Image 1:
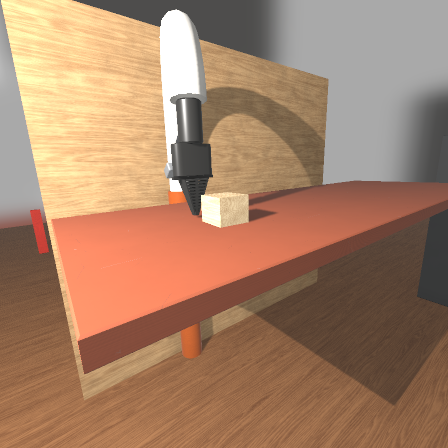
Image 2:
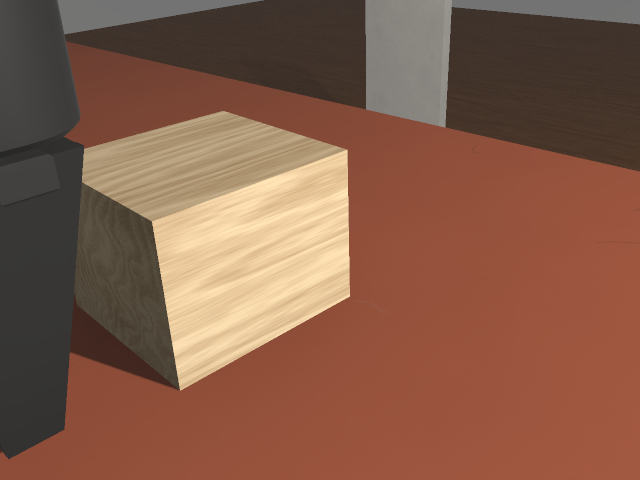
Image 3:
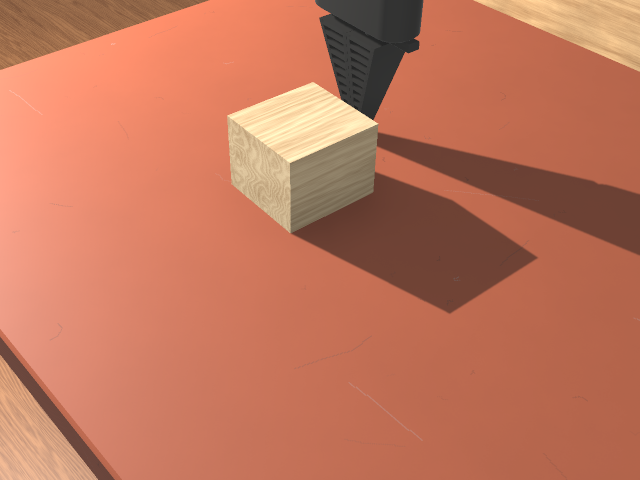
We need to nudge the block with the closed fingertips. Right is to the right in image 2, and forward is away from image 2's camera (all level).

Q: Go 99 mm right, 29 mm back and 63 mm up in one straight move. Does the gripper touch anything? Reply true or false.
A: false
